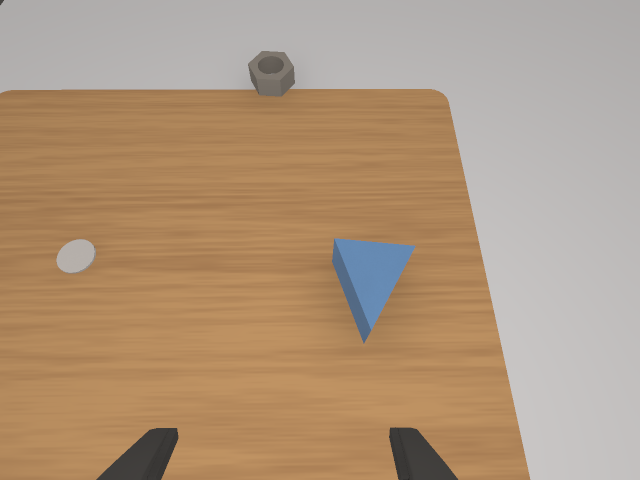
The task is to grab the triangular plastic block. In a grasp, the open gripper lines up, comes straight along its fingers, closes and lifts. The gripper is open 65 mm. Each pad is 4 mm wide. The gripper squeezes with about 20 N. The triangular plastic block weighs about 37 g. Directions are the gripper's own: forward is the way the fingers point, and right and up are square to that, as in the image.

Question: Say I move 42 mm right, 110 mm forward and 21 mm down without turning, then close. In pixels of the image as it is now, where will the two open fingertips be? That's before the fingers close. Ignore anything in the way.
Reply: (315, 313) and (424, 313)

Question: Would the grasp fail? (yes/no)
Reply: no

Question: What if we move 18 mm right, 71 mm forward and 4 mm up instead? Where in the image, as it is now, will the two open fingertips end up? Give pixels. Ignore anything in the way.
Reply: (264, 307) and (399, 307)

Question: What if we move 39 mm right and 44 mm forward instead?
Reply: (307, 347) and (462, 347)
